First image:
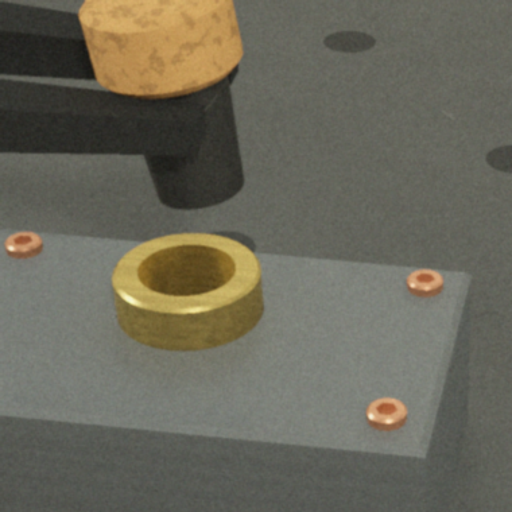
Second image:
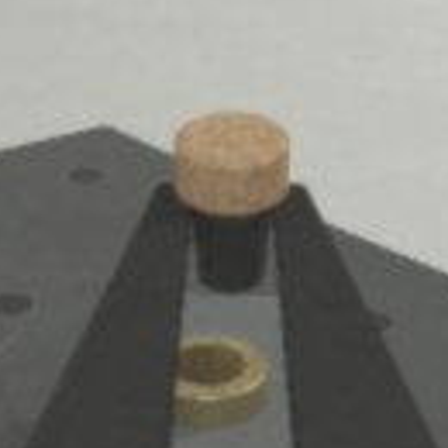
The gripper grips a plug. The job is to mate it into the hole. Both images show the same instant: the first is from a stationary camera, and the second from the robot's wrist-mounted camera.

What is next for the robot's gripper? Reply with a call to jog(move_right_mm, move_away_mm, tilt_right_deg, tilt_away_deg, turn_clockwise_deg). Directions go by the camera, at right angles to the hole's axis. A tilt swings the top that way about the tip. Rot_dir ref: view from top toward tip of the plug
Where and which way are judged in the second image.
jog(-3.6, -3.8, 0, 8, 0)
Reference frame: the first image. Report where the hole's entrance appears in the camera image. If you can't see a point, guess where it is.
[186, 269]
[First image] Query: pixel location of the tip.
[201, 187]
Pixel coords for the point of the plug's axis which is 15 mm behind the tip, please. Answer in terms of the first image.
[172, 71]
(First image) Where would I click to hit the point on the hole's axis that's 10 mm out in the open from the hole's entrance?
[179, 200]
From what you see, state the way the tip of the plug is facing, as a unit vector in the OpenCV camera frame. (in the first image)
[0.09, 0.80, 0.60]
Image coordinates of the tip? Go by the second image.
[231, 274]
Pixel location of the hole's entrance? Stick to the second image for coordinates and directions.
[208, 364]
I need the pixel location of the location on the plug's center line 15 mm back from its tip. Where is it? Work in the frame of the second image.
[231, 190]
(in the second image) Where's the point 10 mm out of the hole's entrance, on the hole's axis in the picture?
[207, 309]
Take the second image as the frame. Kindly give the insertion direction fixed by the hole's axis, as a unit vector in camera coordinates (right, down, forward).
[0.00, 0.98, 0.19]
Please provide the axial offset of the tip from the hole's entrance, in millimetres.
14.1
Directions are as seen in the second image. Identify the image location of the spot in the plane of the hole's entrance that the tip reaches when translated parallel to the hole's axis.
[231, 351]
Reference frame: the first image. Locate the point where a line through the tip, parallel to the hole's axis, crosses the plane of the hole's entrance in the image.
[210, 287]
